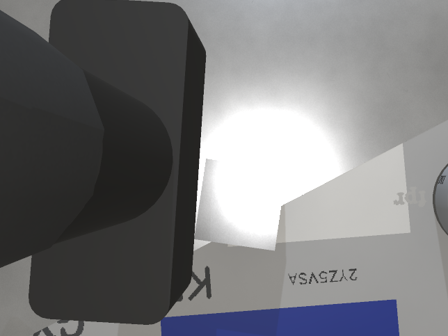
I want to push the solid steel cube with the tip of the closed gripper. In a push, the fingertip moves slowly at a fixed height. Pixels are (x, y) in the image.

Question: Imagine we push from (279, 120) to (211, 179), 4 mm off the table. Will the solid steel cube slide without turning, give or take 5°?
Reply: No
